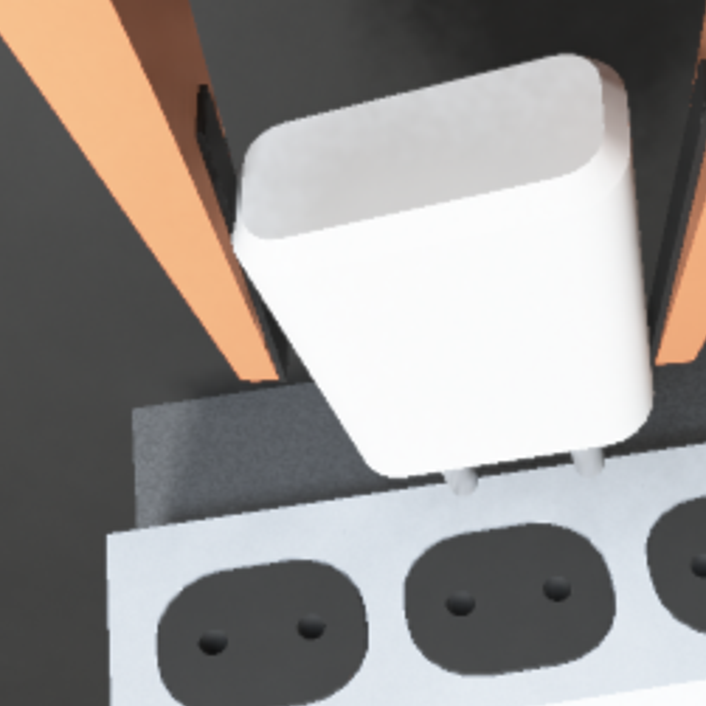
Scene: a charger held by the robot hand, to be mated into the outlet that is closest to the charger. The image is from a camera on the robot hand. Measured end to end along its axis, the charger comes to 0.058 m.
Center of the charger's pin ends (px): [526, 476]
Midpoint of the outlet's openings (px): [509, 596]
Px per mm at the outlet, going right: 5.2
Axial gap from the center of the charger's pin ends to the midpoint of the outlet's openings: 43 mm
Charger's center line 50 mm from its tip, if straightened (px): [539, 157]
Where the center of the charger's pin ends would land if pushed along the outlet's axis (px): [521, 621]
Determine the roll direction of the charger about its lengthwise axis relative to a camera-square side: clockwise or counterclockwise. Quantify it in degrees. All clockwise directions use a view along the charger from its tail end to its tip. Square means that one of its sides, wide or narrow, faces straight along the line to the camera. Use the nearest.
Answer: Clockwise, 15 deg
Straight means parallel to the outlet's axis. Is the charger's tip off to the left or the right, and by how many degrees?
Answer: The right, 12°
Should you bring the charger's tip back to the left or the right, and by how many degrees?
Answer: The left, 12°
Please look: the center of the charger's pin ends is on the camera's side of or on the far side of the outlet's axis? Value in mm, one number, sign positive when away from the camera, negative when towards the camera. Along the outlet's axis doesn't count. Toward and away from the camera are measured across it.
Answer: -5
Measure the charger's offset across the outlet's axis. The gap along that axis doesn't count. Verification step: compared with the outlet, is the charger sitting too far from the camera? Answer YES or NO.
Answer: NO
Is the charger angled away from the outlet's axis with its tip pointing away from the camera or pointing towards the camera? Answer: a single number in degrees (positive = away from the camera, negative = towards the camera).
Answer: 8
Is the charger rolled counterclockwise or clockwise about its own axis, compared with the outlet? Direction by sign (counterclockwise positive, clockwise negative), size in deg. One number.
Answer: -9
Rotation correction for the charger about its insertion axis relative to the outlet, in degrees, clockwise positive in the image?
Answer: -9
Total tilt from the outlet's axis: 14 deg
